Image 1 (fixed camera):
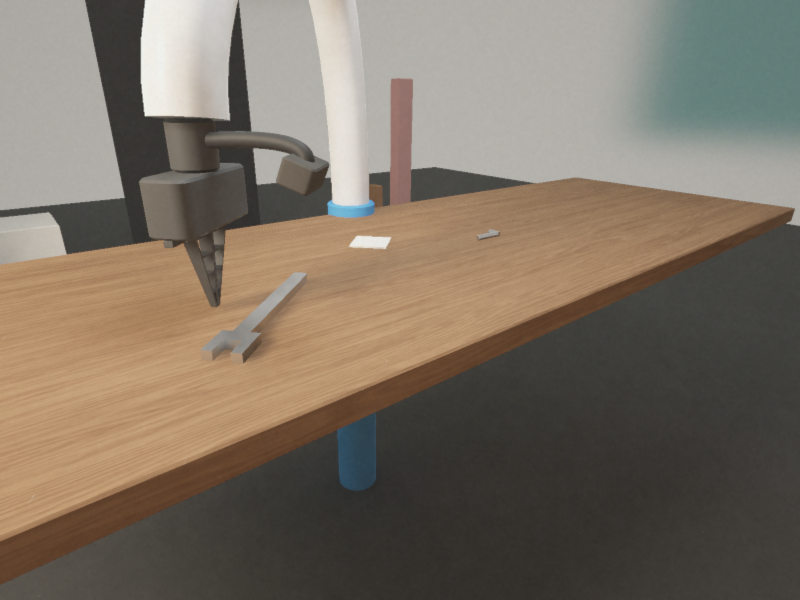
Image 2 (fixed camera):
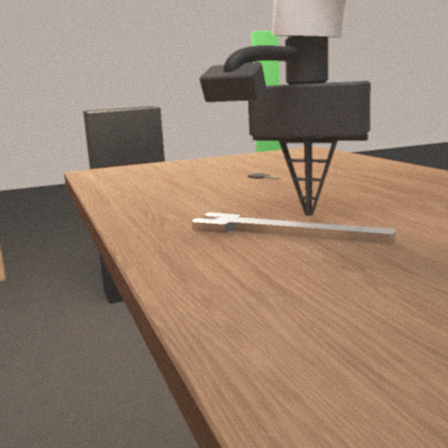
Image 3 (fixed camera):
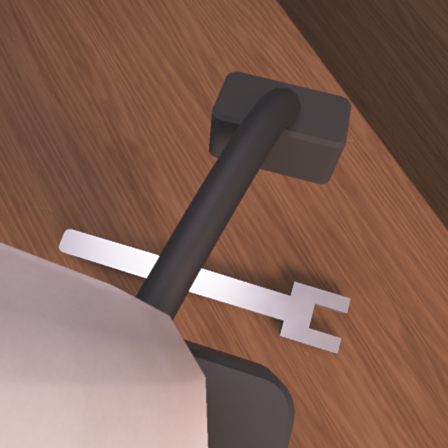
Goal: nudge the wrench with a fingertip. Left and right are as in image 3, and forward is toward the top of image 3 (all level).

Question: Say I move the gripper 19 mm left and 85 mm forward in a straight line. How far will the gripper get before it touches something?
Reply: About 53 mm
